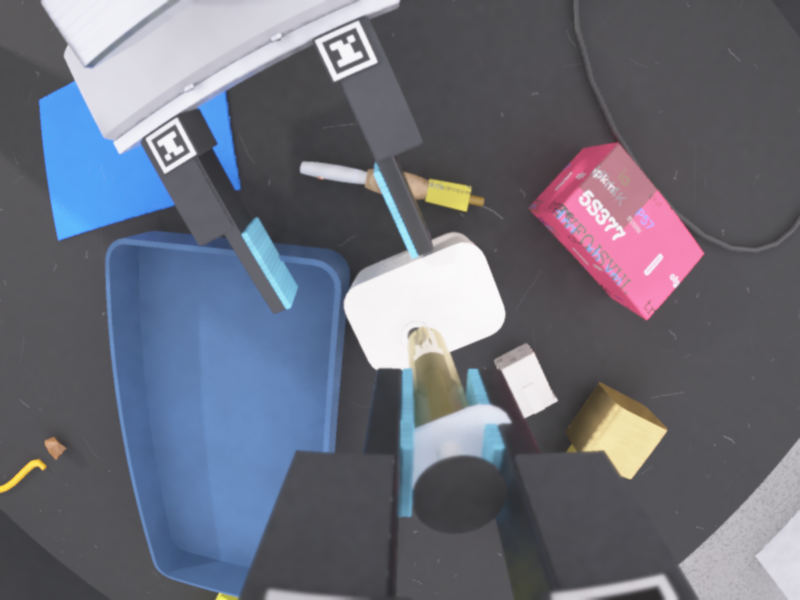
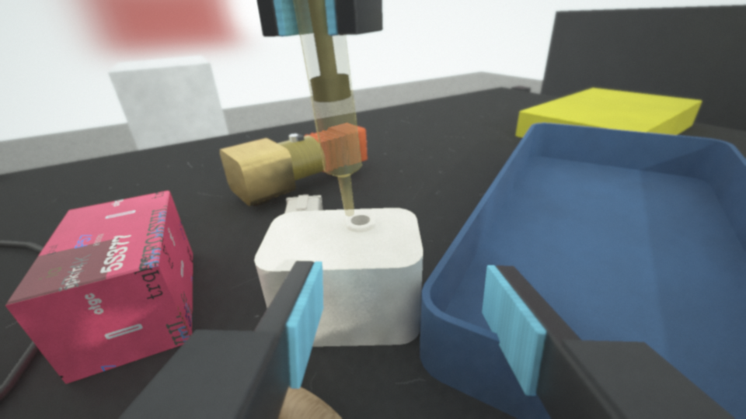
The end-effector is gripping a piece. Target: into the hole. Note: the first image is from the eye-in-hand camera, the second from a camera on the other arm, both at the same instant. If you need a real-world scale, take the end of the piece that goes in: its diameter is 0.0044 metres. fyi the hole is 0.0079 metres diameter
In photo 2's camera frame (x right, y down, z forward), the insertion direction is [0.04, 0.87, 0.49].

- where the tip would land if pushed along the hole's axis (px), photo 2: (350, 224)
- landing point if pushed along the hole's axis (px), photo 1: (422, 326)

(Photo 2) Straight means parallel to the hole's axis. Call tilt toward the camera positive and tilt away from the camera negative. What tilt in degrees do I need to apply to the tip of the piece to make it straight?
+1.8°

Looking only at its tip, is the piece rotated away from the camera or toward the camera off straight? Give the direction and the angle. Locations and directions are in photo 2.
Away from the camera, 1.8°

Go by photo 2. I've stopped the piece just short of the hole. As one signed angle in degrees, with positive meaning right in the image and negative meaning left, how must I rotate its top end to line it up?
3.0°

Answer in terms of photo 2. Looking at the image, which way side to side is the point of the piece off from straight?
Right
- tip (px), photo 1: (422, 330)

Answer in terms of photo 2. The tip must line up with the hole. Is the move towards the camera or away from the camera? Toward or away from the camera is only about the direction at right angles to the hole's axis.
away

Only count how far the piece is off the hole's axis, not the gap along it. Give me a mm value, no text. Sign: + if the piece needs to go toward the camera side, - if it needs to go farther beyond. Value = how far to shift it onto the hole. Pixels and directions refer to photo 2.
-2
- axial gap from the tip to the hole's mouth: 5 mm
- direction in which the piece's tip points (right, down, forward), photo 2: [0.09, 0.85, 0.52]
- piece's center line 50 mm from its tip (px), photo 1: (433, 379)
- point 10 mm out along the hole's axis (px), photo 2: (358, 197)
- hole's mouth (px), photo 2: (360, 219)

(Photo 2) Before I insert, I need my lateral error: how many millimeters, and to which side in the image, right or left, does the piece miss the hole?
4 mm, left

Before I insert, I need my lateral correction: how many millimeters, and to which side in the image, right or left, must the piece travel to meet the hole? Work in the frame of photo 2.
4 mm, right
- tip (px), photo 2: (349, 213)
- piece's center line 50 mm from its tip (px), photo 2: (329, 75)
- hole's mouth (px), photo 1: (416, 336)

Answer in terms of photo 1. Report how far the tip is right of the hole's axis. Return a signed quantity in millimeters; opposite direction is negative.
3

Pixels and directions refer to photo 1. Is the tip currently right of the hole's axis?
yes
